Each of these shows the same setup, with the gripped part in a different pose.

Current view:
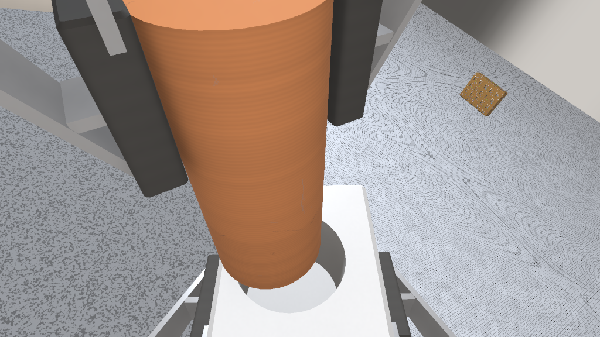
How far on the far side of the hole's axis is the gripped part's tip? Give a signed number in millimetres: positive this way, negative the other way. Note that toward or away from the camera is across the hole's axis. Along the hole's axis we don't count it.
3.3

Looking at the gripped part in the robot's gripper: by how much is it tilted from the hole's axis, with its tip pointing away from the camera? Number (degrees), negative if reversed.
0

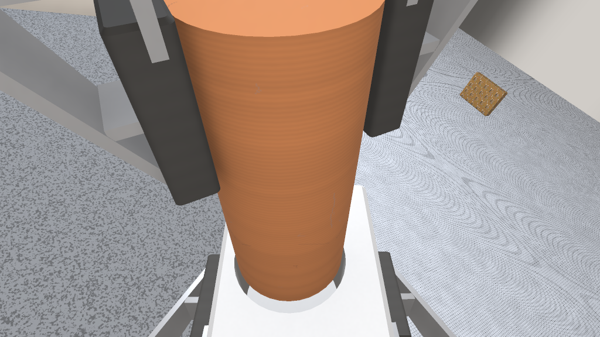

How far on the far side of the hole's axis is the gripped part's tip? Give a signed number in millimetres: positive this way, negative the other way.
0.0

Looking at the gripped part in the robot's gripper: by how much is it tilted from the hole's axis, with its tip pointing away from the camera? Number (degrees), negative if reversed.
0

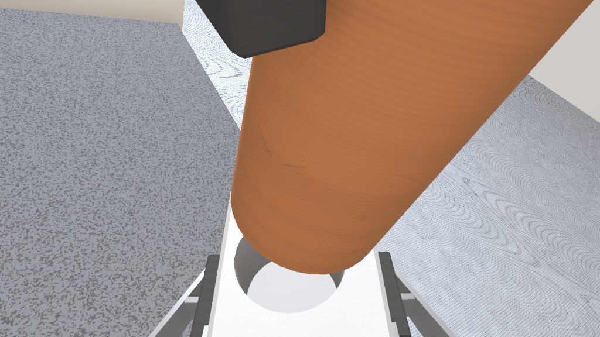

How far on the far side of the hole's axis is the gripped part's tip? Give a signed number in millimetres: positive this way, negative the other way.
-7.4

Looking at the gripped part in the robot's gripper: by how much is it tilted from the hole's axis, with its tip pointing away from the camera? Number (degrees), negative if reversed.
3

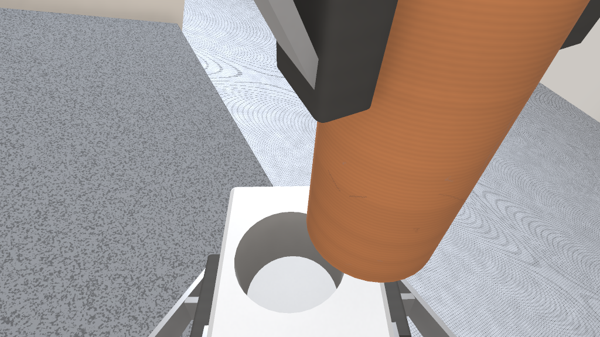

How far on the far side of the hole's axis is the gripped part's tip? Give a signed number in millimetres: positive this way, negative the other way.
-1.5

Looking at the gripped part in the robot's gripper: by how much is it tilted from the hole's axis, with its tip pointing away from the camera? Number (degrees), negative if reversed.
-2

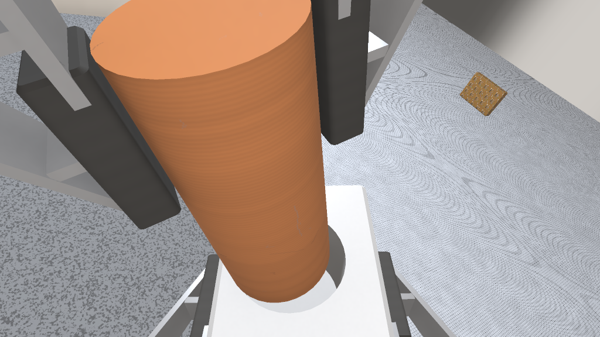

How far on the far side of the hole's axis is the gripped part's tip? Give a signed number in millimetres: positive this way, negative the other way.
0.9

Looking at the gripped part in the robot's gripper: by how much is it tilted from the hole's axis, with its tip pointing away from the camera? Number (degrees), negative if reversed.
2

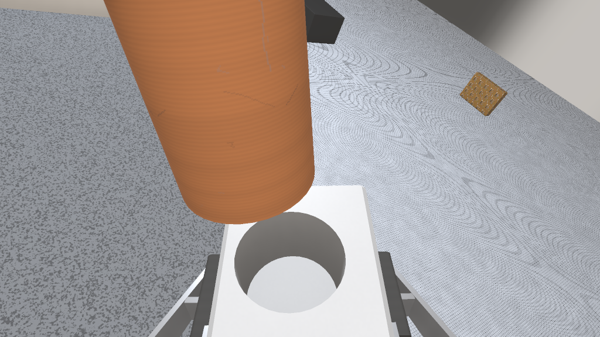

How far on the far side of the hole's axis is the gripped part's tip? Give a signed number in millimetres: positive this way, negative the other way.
2.4

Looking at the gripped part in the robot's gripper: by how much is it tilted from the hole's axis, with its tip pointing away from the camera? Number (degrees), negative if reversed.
-8

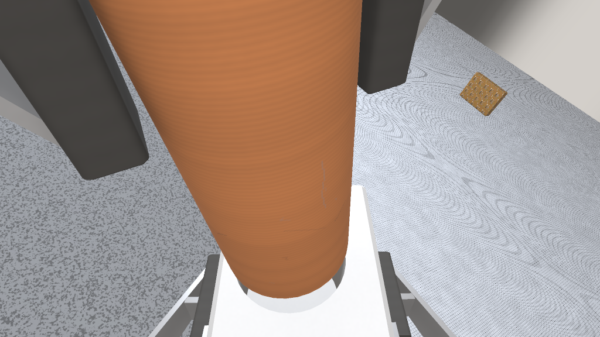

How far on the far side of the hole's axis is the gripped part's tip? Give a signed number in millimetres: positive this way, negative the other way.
-4.1

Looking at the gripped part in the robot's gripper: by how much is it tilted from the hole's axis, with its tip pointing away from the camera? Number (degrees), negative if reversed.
2
